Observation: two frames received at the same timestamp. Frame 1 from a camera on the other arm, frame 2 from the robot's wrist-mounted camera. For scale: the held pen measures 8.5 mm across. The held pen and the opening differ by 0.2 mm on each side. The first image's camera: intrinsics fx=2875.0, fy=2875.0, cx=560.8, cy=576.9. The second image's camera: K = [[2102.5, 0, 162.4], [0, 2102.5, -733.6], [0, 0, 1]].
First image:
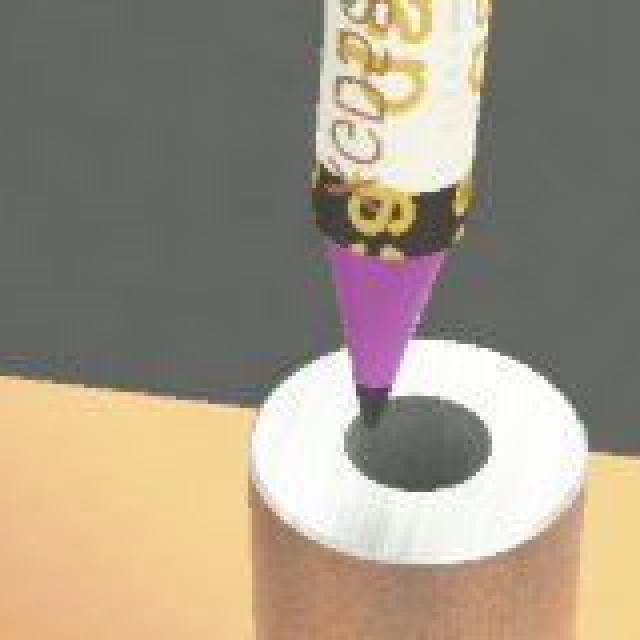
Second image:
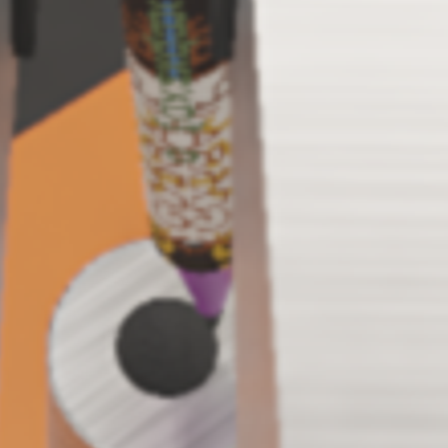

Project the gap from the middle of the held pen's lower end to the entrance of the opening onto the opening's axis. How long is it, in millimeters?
3.4 mm
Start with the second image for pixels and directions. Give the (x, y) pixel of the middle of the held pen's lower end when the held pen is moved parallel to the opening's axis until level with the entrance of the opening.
(211, 349)
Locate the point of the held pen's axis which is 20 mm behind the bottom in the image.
(198, 181)
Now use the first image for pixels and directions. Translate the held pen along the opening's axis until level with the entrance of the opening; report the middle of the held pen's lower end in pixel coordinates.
(369, 469)
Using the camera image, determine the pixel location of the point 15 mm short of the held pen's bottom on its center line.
(389, 206)
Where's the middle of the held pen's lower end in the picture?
(369, 425)
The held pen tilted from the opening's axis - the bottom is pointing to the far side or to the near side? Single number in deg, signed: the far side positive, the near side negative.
-4.1
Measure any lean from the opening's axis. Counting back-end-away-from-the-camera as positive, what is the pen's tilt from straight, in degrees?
4.1 degrees
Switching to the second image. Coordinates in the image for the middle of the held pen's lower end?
(213, 325)
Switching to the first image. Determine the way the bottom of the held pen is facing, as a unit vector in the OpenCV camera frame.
[-0.12, 0.77, 0.63]
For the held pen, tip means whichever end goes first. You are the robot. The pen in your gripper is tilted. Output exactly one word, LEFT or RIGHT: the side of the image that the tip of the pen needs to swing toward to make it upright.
RIGHT
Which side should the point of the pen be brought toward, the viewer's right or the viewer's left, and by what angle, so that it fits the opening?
The viewer's right, 4.1°
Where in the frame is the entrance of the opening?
(418, 442)
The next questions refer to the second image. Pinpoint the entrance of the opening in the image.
(166, 346)
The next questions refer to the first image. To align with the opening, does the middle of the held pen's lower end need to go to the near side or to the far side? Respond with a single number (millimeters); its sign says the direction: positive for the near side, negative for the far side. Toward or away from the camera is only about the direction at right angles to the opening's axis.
-2.5
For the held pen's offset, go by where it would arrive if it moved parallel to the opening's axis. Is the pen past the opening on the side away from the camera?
No
